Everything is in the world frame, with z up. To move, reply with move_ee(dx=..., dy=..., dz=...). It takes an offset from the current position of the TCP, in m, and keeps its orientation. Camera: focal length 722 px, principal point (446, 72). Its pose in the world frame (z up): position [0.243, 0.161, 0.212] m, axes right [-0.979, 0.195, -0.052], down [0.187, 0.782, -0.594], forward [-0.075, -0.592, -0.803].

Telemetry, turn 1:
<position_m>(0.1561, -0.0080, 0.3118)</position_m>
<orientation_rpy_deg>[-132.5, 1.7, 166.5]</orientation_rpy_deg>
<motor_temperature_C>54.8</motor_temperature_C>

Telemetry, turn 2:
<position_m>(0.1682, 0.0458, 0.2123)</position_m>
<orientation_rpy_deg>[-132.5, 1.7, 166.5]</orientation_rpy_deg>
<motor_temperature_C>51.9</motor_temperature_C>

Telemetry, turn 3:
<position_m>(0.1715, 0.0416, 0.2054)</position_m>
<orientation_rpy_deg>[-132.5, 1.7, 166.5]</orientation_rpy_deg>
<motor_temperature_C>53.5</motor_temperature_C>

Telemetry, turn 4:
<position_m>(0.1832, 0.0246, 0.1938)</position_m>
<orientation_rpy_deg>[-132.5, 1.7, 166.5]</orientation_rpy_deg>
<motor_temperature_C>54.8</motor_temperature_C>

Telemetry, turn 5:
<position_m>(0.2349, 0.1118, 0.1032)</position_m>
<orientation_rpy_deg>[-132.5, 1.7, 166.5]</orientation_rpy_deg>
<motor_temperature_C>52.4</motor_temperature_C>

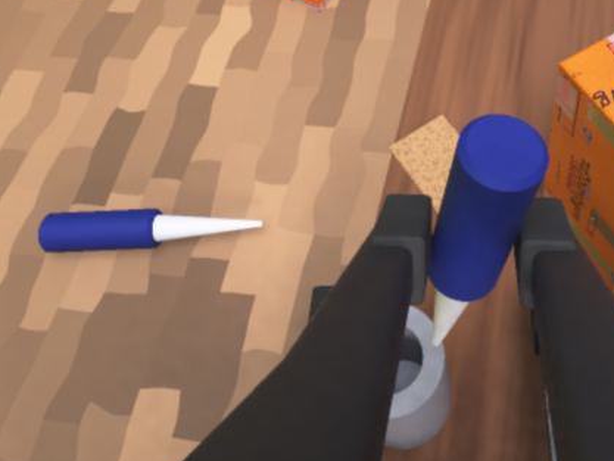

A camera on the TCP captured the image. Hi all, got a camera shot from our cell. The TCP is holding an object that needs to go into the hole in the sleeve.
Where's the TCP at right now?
(0.2349, 0.1118, 0.1032)
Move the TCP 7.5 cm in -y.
move_ee(dx=0.0000, dy=-0.0750, dz=0.0000)
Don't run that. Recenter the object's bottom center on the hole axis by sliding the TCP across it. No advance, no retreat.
move_ee(dx=0.0117, dy=-0.0064, dz=0.0000)
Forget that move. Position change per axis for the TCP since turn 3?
(0.0634, 0.0702, -0.1022)
